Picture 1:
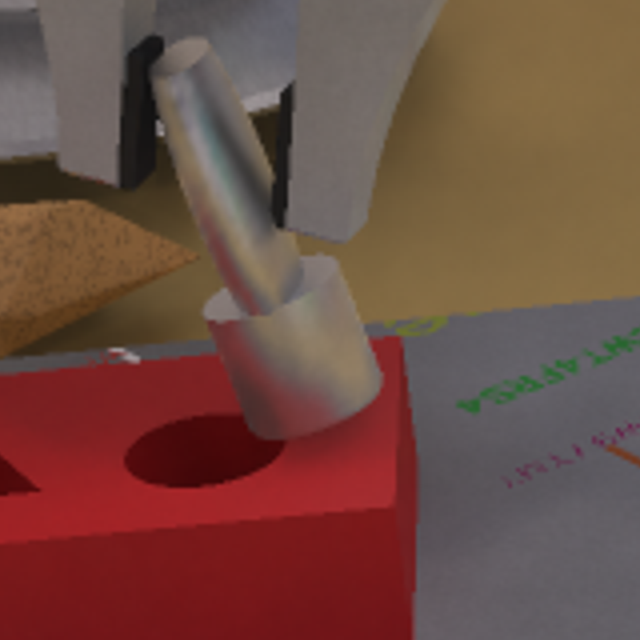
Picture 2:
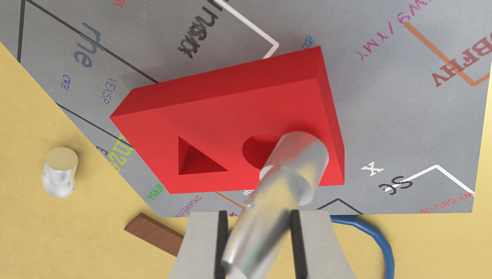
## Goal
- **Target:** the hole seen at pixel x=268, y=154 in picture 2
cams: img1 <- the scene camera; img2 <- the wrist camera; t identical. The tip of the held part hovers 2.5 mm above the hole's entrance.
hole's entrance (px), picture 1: (204, 449)
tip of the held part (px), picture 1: (317, 407)
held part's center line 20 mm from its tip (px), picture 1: (251, 239)
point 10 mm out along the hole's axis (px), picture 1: (192, 365)
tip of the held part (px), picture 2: (303, 150)
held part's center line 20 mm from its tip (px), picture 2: (277, 202)
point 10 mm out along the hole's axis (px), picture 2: (262, 178)
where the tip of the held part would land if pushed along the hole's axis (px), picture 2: (304, 144)
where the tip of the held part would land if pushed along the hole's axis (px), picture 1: (320, 428)
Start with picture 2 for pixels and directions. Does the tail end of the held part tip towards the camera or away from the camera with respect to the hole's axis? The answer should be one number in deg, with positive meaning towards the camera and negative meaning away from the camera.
-1
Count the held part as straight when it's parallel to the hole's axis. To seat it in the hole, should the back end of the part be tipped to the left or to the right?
right
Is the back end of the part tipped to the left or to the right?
left
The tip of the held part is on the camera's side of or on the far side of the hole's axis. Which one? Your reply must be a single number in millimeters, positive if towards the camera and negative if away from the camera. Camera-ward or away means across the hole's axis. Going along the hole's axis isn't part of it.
+7.2
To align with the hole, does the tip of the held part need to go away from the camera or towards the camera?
away
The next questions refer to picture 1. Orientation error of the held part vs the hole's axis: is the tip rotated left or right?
right
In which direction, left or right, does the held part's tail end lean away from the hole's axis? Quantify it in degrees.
13° left
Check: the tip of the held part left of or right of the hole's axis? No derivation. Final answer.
right
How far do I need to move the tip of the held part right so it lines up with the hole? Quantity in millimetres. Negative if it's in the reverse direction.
-12.5
